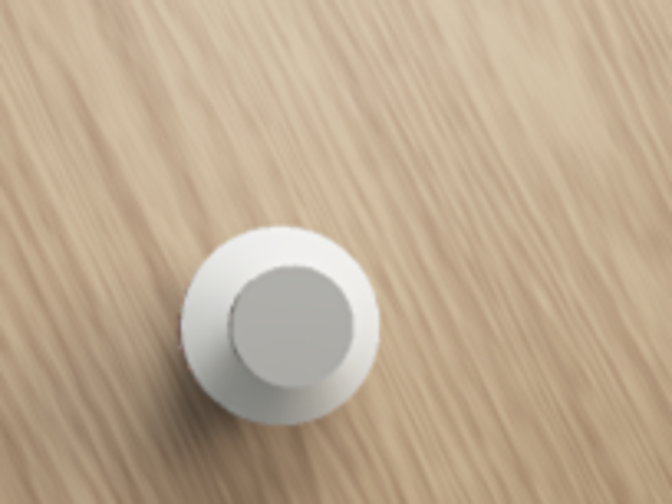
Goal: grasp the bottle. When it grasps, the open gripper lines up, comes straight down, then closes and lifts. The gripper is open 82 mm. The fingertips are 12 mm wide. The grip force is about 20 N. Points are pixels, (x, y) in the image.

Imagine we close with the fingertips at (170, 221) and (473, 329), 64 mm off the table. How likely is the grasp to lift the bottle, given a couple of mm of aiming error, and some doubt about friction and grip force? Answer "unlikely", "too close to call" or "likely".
too close to call
